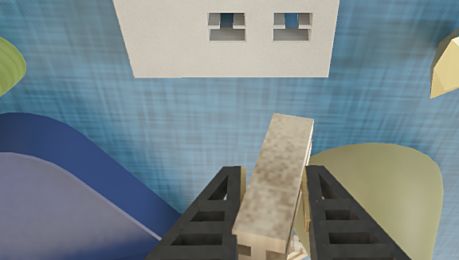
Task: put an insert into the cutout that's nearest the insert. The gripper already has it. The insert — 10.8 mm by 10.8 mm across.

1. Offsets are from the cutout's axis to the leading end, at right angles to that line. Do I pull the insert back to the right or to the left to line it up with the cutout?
right
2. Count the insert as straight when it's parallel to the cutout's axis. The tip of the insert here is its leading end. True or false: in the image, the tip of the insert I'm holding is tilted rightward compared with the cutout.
True
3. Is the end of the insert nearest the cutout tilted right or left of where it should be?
right
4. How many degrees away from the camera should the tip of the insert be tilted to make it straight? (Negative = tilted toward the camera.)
-16°
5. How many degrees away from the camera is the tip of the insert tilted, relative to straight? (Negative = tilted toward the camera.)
16°
